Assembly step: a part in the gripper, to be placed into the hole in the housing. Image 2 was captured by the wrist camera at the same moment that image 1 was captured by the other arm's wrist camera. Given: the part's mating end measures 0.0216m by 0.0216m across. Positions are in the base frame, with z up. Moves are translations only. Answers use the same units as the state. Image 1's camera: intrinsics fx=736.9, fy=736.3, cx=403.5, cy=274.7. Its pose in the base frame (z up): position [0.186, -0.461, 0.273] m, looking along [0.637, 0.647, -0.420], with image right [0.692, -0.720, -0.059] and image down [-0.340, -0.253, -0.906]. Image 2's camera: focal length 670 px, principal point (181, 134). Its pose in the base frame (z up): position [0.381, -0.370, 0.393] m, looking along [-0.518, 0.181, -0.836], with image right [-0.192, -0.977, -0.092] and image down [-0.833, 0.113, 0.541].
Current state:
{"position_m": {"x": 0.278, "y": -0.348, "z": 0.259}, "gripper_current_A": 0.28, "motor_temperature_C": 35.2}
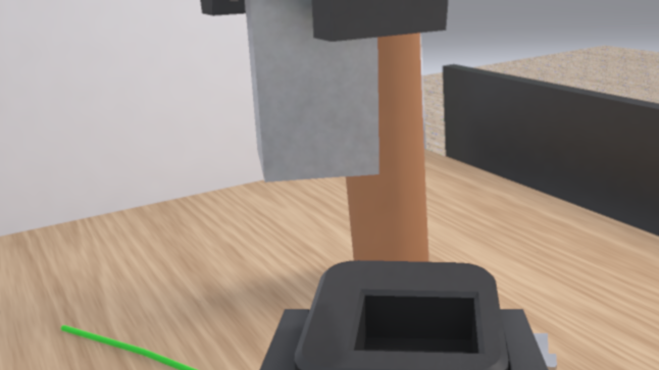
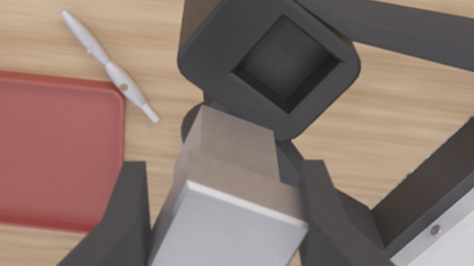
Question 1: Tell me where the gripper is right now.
{"x": 0.278, "y": -0.348, "z": 0.259}
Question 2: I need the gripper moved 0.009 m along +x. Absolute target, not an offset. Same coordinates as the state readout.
{"x": 0.287, "y": -0.348, "z": 0.259}
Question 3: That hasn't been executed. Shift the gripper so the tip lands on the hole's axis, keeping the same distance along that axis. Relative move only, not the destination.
{"x": 0.007, "y": -0.022, "z": -0.001}
